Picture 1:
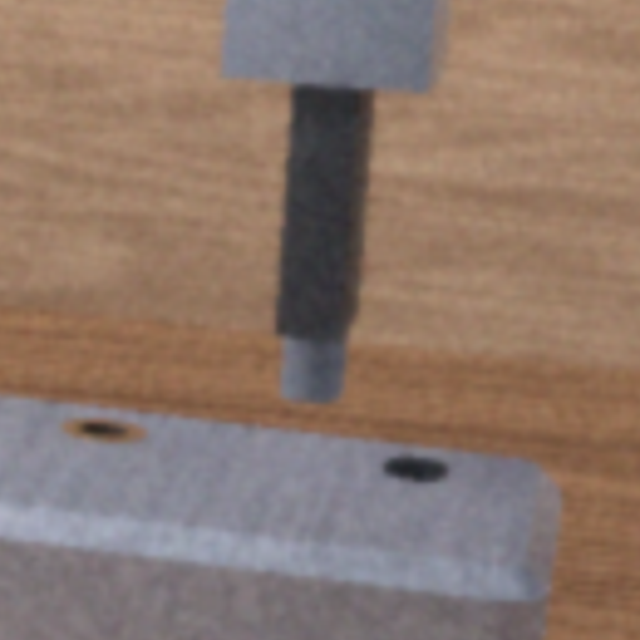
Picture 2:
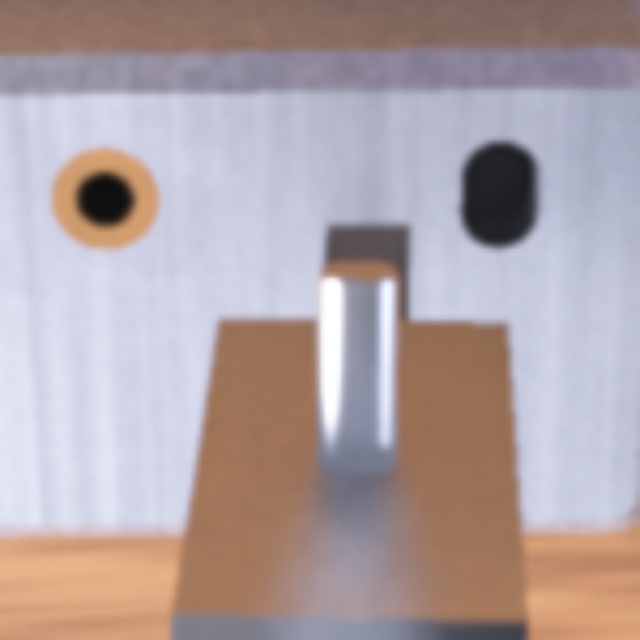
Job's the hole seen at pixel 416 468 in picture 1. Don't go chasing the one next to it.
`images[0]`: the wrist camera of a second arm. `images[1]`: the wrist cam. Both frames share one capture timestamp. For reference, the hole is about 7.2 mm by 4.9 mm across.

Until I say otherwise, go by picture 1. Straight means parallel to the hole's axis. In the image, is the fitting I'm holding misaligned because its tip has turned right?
Yes
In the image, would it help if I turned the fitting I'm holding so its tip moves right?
No
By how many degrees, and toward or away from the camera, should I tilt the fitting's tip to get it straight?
3 degrees, away from the camera.
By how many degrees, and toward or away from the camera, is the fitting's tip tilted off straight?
3 degrees, toward the camera.
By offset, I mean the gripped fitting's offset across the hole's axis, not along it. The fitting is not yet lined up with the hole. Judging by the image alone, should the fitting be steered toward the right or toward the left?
Toward the right
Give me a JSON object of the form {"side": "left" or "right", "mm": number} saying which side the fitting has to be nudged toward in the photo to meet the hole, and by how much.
{"side": "right", "mm": 8.5}
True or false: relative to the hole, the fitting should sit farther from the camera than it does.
True
